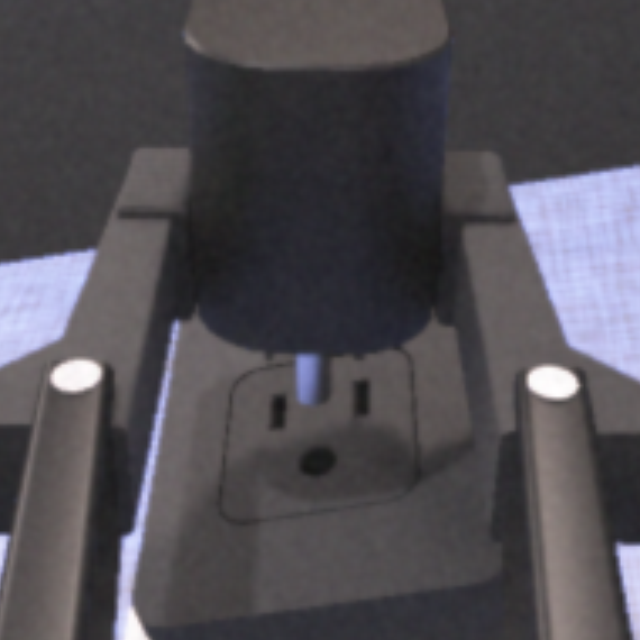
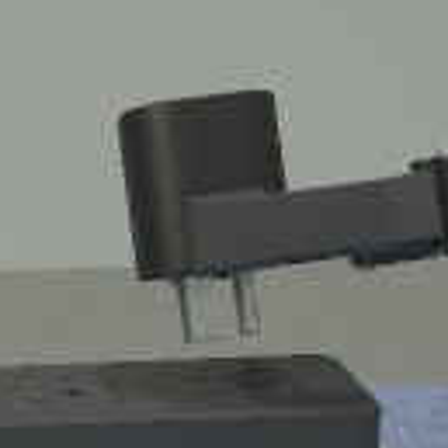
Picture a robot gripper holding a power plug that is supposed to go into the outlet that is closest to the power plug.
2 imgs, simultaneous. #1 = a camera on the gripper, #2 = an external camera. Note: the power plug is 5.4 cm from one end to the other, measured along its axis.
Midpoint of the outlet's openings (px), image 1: (319, 429)
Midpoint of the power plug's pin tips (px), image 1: (314, 370)
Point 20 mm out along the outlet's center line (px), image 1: (283, 326)
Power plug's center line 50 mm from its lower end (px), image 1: (318, 36)
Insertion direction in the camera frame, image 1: [0.25, 0.81, 0.52]
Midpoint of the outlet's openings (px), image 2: (227, 386)
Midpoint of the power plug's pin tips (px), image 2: (224, 337)
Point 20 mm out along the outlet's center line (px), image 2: (227, 301)
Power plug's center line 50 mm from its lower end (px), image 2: (195, 122)
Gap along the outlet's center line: 11.0 mm
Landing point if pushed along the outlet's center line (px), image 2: (224, 383)
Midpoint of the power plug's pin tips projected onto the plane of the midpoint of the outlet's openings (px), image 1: (332, 425)
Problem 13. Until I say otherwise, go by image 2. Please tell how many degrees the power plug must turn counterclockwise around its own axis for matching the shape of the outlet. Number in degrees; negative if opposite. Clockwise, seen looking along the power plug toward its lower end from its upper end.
-1
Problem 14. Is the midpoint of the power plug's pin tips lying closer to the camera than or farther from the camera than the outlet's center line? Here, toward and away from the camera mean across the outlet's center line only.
Farther
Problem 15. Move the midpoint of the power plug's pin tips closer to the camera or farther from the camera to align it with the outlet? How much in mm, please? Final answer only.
Closer, 1.9 mm
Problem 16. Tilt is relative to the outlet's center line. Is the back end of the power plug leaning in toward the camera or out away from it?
away
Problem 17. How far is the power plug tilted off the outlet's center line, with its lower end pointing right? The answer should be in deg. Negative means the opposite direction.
8
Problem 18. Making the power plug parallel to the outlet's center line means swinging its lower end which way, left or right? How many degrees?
Left, 8 degrees
